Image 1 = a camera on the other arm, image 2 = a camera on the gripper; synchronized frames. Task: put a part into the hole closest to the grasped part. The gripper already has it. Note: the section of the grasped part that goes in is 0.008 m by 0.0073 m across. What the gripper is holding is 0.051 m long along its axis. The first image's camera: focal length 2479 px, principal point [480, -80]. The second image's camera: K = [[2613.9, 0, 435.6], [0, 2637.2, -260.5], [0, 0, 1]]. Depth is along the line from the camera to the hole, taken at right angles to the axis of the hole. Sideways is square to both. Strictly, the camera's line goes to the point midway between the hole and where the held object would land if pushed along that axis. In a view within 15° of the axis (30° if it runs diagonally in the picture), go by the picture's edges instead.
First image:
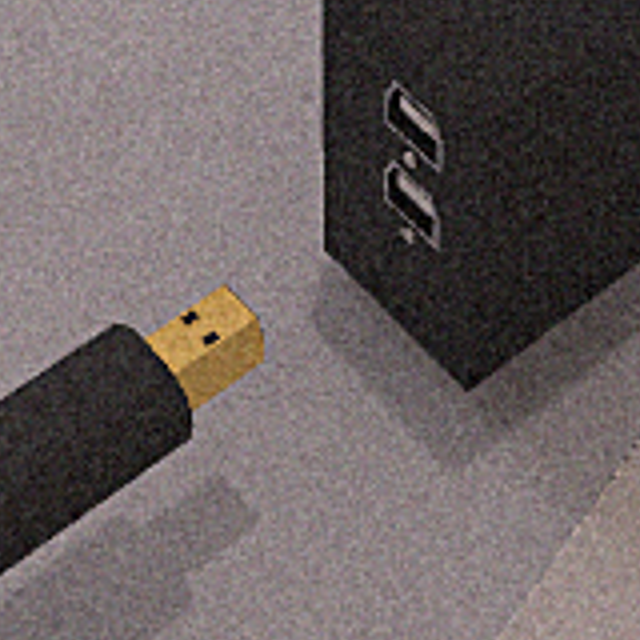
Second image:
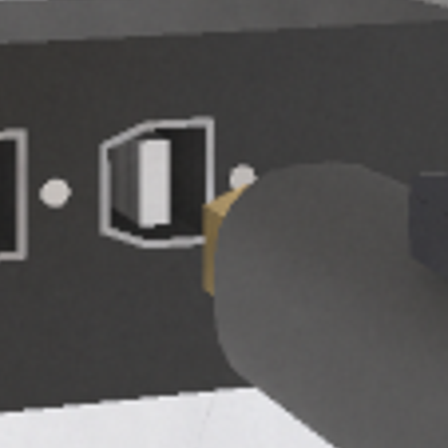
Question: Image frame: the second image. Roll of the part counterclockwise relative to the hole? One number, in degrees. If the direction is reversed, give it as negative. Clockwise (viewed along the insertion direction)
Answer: 0.0

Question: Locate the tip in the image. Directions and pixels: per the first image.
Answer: [242, 318]

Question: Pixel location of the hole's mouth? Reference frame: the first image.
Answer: [411, 200]

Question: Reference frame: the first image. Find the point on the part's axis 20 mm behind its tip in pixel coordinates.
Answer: [94, 421]

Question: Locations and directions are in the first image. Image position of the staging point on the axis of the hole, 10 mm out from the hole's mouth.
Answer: [344, 247]

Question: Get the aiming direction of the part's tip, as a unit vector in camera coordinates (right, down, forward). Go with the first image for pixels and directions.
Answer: [0.74, -0.47, 0.47]

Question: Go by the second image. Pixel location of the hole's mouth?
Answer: [157, 184]

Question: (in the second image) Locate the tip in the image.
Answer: [255, 242]

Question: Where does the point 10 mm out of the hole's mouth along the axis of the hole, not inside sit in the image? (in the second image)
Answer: [194, 206]

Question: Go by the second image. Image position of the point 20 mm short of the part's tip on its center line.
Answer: [355, 301]

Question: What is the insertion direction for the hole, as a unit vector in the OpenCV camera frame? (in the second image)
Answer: [-0.37, 0.00, 0.93]

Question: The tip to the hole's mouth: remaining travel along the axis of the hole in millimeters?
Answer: 24.5 mm

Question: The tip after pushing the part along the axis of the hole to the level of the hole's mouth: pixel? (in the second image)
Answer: [157, 184]

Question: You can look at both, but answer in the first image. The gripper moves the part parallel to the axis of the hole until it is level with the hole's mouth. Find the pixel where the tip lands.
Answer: [411, 201]
